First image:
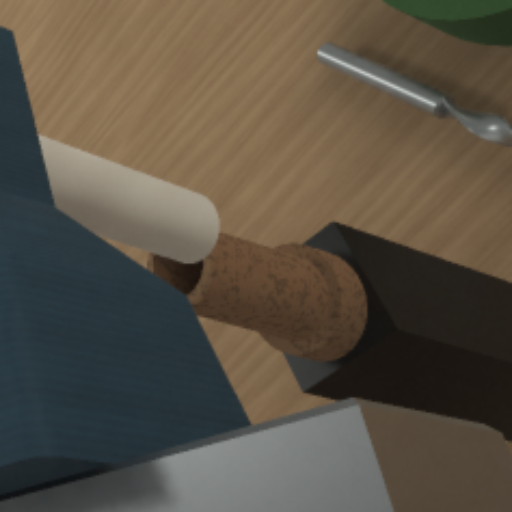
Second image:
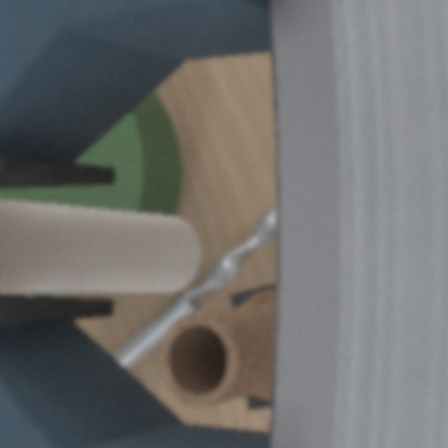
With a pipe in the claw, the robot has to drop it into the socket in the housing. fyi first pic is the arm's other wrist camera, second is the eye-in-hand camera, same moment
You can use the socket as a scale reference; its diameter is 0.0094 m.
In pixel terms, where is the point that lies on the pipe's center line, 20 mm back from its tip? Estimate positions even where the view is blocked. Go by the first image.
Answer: [75, 188]

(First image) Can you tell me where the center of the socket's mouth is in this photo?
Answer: [177, 264]

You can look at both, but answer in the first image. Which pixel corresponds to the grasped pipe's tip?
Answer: [190, 227]

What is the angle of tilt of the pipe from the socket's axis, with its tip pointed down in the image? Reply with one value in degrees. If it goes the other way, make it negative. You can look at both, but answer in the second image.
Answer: 2.1

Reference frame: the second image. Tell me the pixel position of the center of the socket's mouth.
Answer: [197, 360]

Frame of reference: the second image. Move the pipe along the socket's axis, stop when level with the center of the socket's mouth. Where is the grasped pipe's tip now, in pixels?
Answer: [218, 252]

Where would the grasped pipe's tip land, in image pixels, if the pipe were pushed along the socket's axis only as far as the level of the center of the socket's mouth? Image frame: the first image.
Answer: [259, 249]

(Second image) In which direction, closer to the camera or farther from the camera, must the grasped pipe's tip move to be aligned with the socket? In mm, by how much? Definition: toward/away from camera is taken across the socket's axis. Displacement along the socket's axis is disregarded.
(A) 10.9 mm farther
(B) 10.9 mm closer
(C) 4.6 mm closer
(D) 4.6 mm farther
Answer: D

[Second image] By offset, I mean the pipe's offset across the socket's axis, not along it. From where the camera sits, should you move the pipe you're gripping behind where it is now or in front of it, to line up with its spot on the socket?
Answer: Behind

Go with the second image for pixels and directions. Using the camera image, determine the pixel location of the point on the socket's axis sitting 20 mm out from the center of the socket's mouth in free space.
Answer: [116, 375]

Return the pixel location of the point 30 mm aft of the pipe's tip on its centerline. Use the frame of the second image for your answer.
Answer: [17, 247]

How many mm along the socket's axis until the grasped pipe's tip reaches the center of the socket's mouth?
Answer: 12.9 mm

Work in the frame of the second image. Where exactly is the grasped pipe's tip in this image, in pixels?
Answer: [169, 254]
